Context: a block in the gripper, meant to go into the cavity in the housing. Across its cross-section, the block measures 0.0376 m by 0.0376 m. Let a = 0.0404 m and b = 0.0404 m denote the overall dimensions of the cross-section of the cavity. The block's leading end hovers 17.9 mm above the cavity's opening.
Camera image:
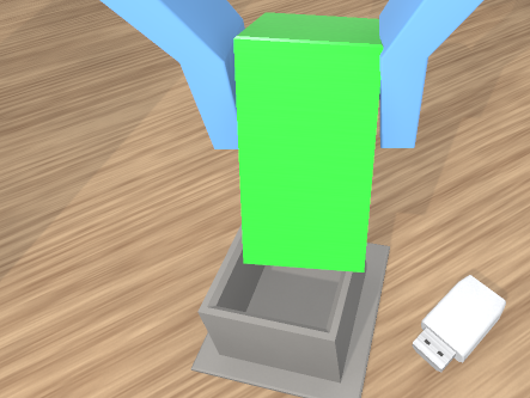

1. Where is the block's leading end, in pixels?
(310, 233)
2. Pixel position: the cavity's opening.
(287, 264)
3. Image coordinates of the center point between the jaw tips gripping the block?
(316, 122)
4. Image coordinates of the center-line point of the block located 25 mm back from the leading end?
(312, 169)
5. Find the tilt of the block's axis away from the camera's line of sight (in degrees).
54
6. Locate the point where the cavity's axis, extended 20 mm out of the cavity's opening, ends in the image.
(279, 231)
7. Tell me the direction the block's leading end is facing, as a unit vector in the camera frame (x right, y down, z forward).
[-0.05, 0.91, 0.40]
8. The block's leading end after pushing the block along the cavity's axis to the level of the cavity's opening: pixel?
(315, 263)
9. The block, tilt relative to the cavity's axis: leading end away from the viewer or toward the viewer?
Toward
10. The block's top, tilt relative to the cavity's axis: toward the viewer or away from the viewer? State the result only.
Away
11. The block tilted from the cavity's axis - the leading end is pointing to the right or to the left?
Left
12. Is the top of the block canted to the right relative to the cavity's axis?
Yes
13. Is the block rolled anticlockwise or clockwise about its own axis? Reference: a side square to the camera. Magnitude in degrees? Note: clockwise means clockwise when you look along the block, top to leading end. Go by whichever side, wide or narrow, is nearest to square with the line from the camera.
6 deg clockwise
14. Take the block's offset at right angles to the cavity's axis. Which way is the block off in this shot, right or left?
It's off to the right.
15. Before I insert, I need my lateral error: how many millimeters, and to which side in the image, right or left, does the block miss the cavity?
10.2 mm, right
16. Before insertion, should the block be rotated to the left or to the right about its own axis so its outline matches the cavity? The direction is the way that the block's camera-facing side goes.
Left
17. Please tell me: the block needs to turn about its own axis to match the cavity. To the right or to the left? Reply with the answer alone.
Left
